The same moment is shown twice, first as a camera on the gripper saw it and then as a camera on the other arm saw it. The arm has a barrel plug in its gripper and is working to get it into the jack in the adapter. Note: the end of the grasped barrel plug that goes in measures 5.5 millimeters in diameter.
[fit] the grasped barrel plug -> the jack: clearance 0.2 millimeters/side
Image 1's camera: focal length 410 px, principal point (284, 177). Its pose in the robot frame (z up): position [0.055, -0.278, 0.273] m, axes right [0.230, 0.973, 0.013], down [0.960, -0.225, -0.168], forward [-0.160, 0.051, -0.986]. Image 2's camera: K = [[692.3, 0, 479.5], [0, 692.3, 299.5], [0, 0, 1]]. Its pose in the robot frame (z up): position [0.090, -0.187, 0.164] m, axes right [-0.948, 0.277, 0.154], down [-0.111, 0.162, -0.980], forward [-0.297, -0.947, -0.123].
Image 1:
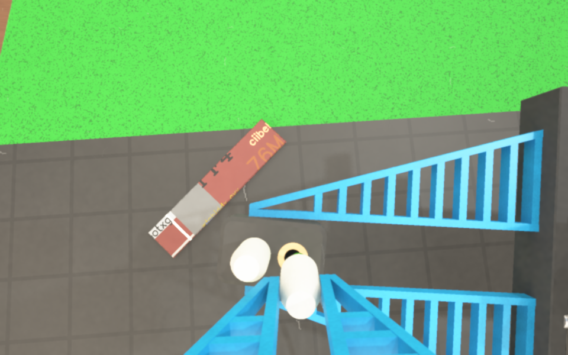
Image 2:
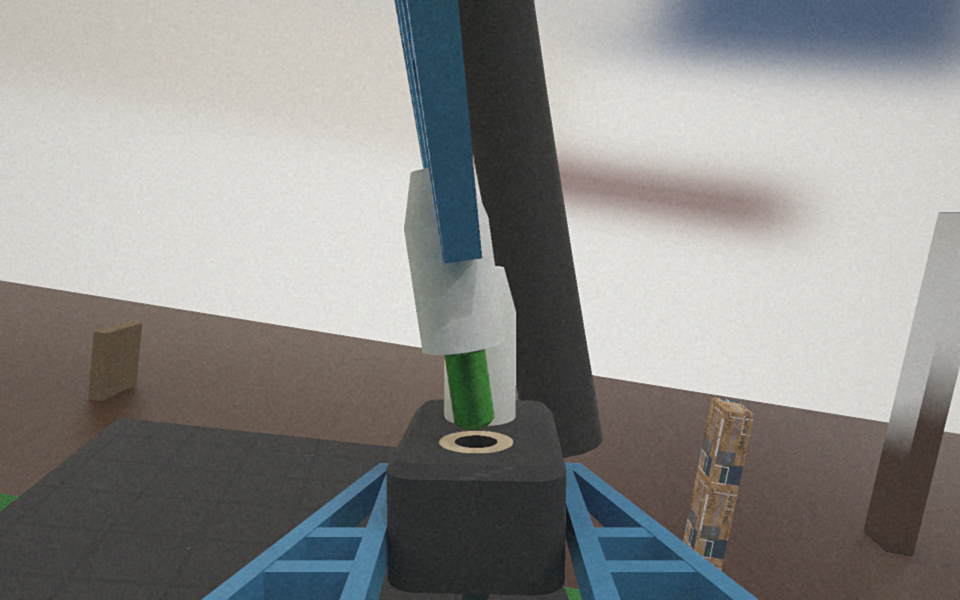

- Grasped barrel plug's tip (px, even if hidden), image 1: (298, 260)
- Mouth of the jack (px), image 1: (292, 257)
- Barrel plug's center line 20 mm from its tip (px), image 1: (299, 283)
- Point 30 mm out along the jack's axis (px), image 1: (292, 278)
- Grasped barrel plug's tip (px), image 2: (475, 425)
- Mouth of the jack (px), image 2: (476, 441)
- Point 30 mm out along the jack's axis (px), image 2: (476, 221)
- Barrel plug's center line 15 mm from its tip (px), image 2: (459, 315)
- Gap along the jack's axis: 2.8 mm
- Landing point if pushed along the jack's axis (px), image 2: (475, 446)
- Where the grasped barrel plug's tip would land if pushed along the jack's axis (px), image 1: (298, 258)
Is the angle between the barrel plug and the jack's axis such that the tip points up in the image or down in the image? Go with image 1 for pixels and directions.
Up
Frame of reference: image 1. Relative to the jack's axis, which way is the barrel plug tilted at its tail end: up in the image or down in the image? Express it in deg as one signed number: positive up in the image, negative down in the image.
-8
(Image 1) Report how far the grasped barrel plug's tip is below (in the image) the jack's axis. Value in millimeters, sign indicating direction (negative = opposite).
+0.2
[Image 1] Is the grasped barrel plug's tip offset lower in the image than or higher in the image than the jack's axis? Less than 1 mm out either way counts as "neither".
neither
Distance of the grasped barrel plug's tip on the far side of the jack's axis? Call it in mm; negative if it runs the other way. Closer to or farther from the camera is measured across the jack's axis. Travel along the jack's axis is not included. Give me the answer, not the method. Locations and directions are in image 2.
-1.9
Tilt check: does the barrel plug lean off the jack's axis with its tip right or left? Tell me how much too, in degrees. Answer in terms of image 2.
8 deg right
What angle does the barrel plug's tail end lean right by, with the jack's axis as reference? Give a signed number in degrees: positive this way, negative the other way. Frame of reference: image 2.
-8
